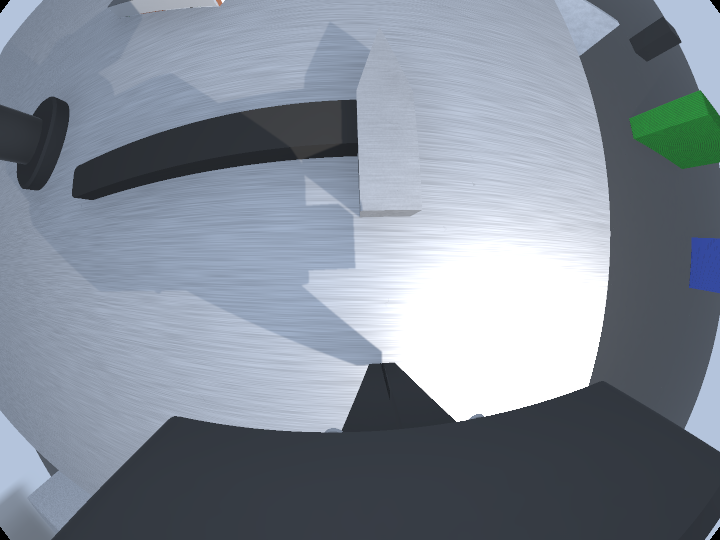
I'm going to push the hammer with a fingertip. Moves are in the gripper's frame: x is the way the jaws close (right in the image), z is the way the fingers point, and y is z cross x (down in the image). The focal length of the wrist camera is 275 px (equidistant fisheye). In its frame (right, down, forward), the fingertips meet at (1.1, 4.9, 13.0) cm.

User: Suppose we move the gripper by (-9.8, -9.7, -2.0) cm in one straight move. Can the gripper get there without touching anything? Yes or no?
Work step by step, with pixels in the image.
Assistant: Path of the gripper's tip: (381, 368) to (163, 181)
Height above the table: 0.5 cm to 2.5 cm
Nothing is in the way.
Answer: Yes
